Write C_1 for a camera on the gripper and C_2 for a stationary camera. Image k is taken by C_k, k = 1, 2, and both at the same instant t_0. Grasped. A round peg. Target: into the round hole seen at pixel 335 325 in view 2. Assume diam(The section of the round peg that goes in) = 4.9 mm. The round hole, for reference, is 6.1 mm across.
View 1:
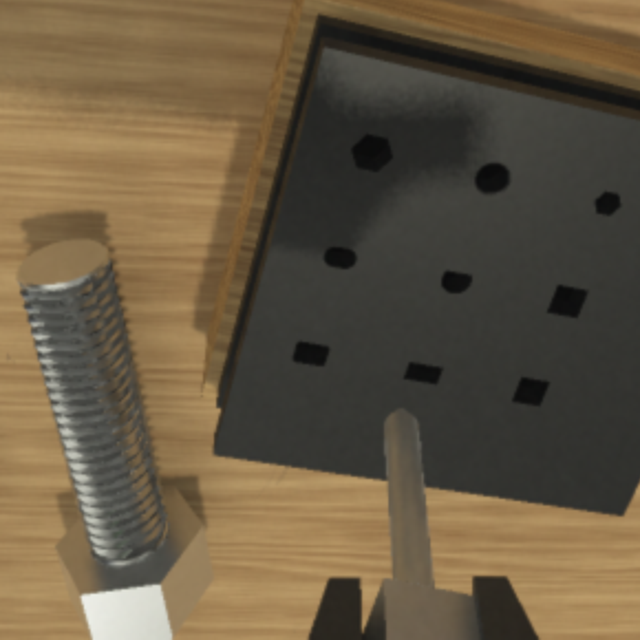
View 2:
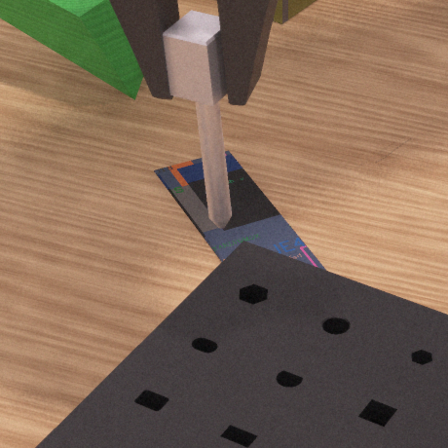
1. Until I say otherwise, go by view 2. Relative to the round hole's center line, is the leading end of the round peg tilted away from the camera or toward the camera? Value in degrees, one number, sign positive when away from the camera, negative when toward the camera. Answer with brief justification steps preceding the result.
Leading end at (221, 226)
30 mm back along its center line: (208, 108)
If it were straight, that would be at (219, 110)
The difference has a component of 1.8 px away from the camera
At about 2.65 px/mm, that's 1.8 / 2.65 = 0.7 mm
Its rear end leans asin(0.7 / 30) = 1° that way, so its leading end points toward the camera
Final answer: -1
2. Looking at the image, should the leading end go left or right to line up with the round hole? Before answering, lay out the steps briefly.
Leading end at (221, 226), round hole at (335, 325)
Gap along the axis ≈ 38.1 mm
Pushed straight in, it lands at (224, 360)
Its miss has a component of 111.3 px left
Scale that way ≈ 4.32 px/mm
Offset = 111.3 / 4.32 = 25.8 mm
Final answer: Right
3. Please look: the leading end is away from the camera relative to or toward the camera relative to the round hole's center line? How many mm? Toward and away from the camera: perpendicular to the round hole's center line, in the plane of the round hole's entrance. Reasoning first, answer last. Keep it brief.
View 2: leading end at (221, 226), round hole at (335, 325)
View 1: leading end at (399, 411), round hole at (492, 179)
Let g be the gap along the axis, d the offset away from view 2's camera, and s the offset to the right in view 2
s ≈ -25.8 mm
In view 2 it looks 20.5 mm out along the axis: 0.76 g + 0.64 d + 0.03 s = 20.5
In view 1 it looks 24.5 mm out along the axis: 0.49 g - 0.85 d + 0.18 s = 24.5
Solving: g = 38.3 mm, d = -12.2 mm
Final answer: Toward, 12.2 mm
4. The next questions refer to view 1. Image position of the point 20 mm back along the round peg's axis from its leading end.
(408, 516)
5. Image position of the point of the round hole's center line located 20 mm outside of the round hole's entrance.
(521, 234)
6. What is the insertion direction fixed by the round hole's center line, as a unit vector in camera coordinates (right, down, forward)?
[-0.09, -0.37, 0.92]
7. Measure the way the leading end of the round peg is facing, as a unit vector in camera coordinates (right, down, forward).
[-0.01, -0.37, 0.93]
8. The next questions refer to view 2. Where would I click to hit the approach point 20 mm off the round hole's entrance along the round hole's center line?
(337, 258)
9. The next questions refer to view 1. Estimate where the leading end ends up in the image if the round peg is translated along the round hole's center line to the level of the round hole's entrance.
(372, 274)
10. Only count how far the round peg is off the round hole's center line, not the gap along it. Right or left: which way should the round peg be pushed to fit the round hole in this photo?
It should be pushed to the right.
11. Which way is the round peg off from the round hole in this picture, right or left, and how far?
Left, 26.4 mm
